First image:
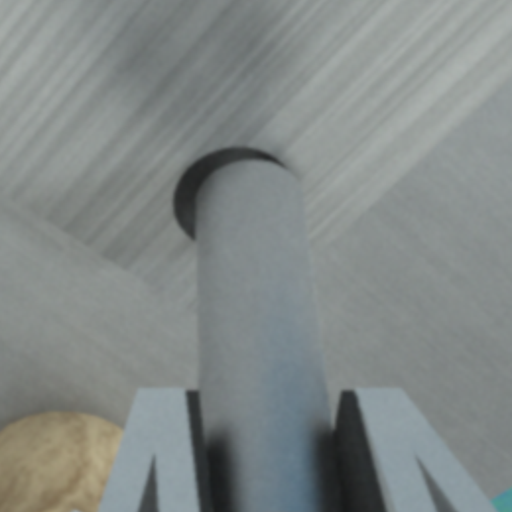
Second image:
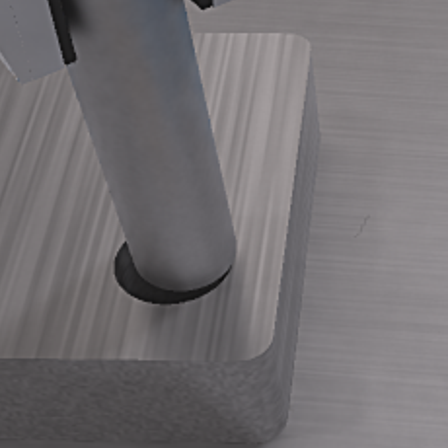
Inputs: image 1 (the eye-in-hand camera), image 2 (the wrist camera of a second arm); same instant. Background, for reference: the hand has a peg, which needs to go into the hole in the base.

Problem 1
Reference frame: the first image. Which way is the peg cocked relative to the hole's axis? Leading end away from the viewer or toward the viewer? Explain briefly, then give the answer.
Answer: If it were straight, the peg would be seen about 34° from end-on
It's seen about 38° from end-on
Its rear end leans 38 - 34 = 4° away from the viewer, so its leading end points toward the viewer
Answer: toward
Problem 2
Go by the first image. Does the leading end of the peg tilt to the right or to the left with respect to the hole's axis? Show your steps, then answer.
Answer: Leading end at (249, 204)
30 mm back along its center line: (262, 390)
If it were straight, that would be at (282, 370)
The difference has a component of 23.0 px to the left
At about 10.13 px/mm, that's 23.0 / 10.13 = 2.3 mm
Its rear end leans asin(2.3 / 30) = 4° that way, so its leading end points to the right
Answer: right
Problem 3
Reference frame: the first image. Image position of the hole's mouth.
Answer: (233, 200)
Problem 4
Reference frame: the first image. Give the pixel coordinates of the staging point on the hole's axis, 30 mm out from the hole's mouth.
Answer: (262, 365)
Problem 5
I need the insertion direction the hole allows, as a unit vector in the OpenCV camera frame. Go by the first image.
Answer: [0.00, -0.65, 0.76]
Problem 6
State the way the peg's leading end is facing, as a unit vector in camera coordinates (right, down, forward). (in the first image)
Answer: [0.06, -0.72, 0.70]
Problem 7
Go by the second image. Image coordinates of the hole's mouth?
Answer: (173, 260)
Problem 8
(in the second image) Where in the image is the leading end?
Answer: (185, 249)
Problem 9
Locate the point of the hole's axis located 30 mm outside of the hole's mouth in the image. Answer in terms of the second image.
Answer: (120, 54)
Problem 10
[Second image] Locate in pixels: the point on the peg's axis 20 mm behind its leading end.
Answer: (152, 132)
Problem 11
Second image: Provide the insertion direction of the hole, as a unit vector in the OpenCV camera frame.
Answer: [0.00, 0.59, 0.81]
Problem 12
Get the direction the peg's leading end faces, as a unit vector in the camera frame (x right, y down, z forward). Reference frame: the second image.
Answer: [-0.01, 0.50, 0.87]
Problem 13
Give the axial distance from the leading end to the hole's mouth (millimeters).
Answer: 0.8
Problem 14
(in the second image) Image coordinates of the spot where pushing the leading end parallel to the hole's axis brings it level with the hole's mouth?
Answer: (186, 254)
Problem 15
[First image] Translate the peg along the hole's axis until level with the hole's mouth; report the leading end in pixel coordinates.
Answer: (248, 200)
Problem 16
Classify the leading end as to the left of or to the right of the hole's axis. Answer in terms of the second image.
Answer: right
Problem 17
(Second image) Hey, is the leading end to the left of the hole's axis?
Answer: no
